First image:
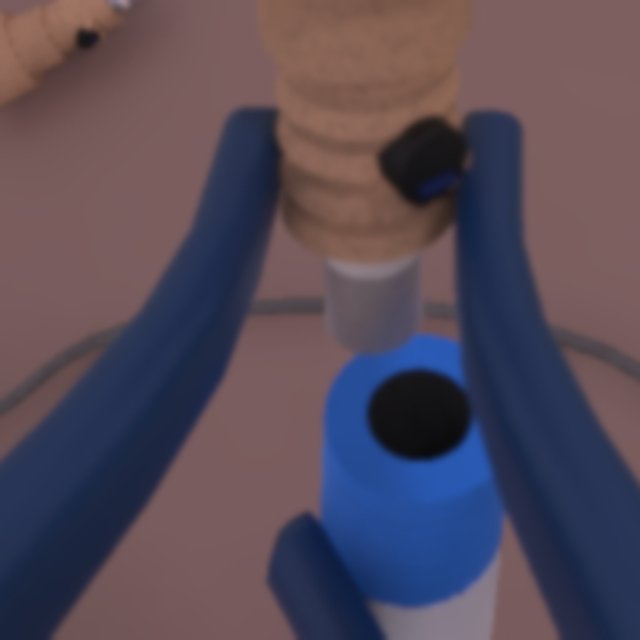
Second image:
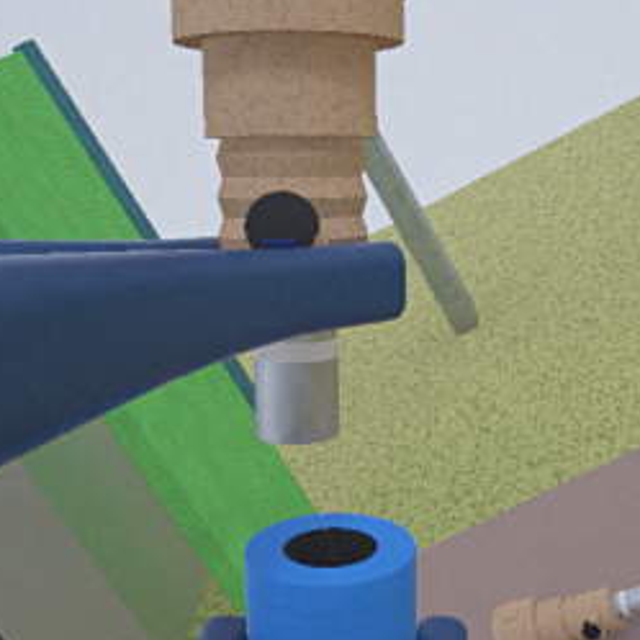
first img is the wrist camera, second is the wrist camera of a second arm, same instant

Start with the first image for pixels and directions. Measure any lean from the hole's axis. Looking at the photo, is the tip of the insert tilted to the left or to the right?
To the right.

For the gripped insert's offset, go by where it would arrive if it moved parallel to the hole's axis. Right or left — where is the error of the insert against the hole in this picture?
Left

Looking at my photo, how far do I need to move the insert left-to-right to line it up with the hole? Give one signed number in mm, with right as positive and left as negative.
+5.6 mm

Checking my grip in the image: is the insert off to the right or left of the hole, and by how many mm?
Left, 5.6 mm

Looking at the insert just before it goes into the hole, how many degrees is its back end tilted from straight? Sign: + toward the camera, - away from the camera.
-4°

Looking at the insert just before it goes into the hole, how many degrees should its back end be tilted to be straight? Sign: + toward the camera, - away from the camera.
+4°
